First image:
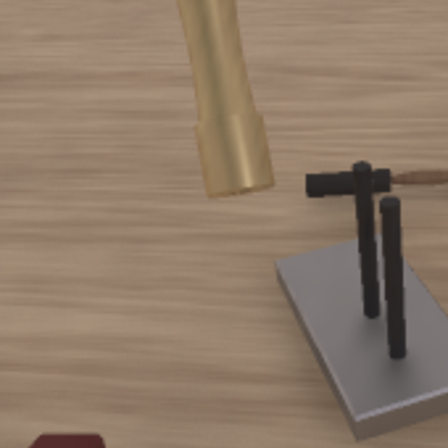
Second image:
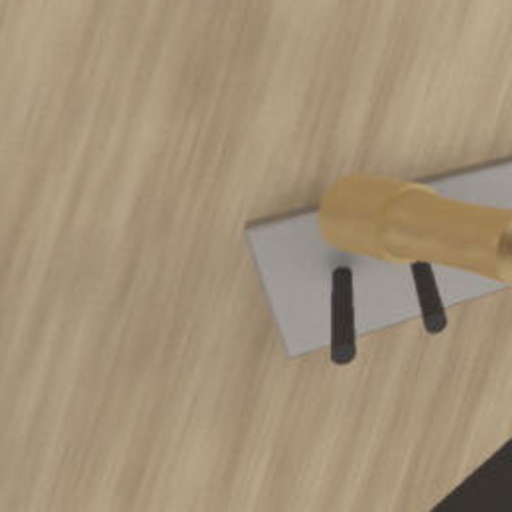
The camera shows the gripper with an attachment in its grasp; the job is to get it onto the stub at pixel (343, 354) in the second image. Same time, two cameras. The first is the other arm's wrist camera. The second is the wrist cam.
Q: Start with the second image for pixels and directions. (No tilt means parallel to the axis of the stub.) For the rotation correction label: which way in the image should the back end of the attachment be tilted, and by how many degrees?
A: Left, 35°
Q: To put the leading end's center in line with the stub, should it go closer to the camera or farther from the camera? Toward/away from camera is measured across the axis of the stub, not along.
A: Farther
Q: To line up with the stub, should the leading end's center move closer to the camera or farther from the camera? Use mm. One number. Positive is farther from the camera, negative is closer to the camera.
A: 35
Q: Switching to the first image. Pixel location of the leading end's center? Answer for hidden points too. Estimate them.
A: (241, 192)
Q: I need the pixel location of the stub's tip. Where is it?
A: (389, 201)
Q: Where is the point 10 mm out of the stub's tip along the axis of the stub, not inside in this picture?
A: (387, 165)
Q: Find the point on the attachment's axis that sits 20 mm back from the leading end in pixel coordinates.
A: (226, 109)
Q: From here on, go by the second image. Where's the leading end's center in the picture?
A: (354, 211)
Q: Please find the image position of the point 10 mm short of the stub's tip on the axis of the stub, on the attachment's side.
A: (343, 375)
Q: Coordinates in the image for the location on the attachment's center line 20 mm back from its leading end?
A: (421, 226)
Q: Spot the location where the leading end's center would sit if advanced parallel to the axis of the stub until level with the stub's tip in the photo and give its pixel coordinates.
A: (354, 203)
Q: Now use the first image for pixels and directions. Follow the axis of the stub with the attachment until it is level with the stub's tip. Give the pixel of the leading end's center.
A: (245, 214)
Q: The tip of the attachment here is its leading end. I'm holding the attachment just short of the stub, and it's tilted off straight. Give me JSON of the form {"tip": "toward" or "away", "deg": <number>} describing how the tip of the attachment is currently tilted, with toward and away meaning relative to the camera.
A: {"tip": "toward", "deg": 35}
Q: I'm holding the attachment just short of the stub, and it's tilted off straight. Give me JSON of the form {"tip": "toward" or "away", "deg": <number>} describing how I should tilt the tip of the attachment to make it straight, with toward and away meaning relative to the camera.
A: {"tip": "away", "deg": 35}
